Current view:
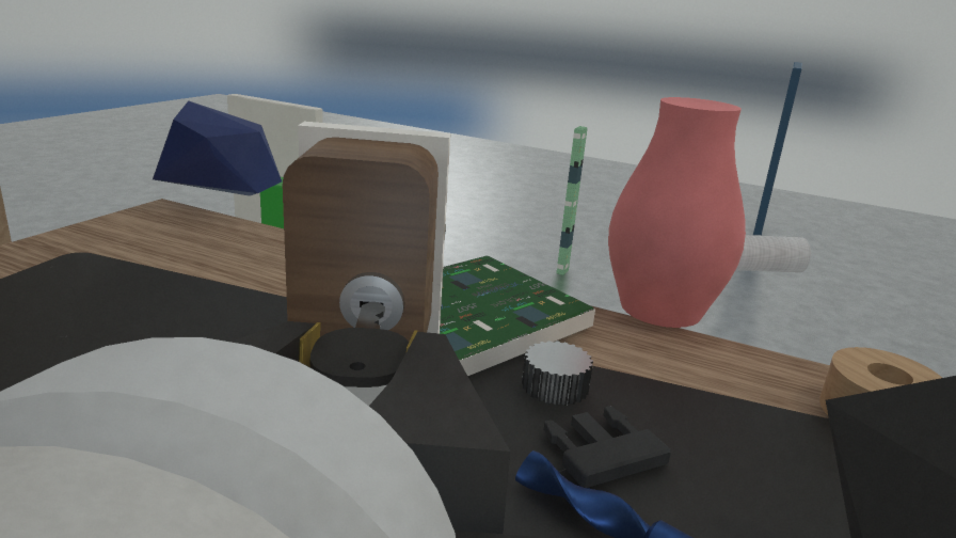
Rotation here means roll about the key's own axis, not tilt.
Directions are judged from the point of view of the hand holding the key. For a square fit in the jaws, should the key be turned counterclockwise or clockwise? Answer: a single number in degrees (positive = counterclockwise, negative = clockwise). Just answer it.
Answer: 0
